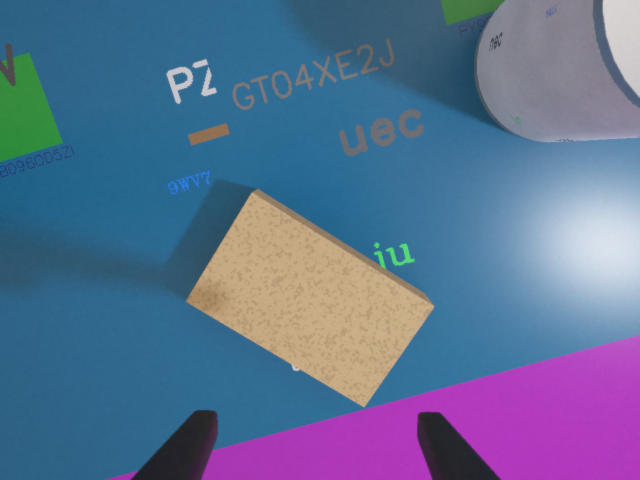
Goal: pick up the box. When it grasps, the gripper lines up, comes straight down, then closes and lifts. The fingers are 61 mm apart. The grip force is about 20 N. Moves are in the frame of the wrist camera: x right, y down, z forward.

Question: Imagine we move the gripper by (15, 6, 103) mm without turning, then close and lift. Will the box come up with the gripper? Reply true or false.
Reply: false

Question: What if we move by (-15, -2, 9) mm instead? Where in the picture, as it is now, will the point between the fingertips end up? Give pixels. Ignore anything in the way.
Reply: (270, 408)

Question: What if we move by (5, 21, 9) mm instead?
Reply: (333, 478)
